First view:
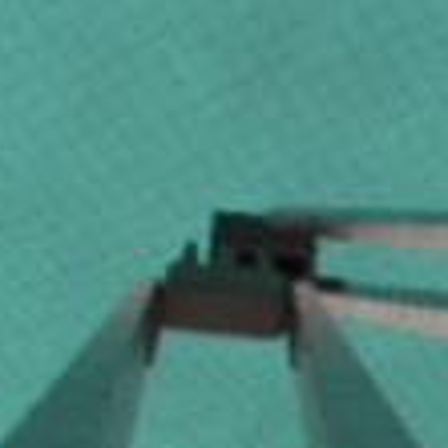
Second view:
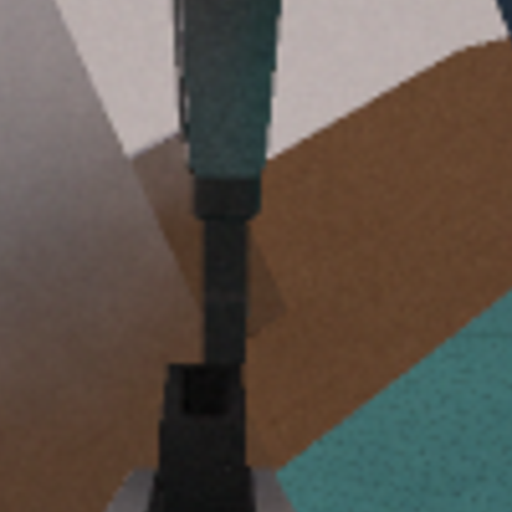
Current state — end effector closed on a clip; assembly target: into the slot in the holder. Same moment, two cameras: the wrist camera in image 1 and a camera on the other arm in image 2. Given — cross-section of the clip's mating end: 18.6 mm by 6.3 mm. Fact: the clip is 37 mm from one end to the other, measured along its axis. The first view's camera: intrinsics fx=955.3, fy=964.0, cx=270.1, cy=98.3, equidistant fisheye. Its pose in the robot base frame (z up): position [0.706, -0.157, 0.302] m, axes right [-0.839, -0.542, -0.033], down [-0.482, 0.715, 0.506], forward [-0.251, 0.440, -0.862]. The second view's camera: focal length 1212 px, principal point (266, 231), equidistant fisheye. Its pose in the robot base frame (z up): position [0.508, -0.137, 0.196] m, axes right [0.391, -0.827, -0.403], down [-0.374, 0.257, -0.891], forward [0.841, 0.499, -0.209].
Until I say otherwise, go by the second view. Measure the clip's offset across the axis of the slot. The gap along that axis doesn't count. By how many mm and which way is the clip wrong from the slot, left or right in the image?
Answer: 2.9 mm right
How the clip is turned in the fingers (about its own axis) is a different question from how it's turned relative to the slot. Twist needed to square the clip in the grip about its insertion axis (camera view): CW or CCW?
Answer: CCW
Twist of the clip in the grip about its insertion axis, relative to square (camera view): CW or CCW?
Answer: CW
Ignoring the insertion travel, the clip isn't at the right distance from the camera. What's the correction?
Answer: Bring it closer to the camera.
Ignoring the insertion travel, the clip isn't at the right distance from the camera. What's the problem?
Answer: It's too far from the camera.
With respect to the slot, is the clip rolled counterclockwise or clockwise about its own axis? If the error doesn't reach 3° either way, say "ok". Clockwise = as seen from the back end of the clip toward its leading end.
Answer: ok
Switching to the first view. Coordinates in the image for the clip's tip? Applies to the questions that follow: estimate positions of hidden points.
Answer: (225, 258)
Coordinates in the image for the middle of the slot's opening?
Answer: (261, 269)
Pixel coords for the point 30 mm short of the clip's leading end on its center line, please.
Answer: (223, 301)
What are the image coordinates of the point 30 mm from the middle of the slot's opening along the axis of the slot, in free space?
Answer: (264, 313)
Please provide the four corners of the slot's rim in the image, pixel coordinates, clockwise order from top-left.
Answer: (219, 249), (307, 258), (303, 288), (216, 280)
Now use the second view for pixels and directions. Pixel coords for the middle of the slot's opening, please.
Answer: (204, 390)
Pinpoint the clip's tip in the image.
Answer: (224, 345)
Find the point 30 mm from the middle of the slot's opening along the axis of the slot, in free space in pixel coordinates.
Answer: (205, 181)
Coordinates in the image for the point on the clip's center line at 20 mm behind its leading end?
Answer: (225, 211)
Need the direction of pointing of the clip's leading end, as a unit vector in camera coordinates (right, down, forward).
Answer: [-0.02, 0.97, 0.23]
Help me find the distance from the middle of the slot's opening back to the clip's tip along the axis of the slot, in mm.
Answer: 4.2 mm
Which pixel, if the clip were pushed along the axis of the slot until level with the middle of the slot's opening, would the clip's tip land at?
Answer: (224, 371)
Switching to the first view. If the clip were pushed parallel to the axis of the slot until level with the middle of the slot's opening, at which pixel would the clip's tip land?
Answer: (226, 253)
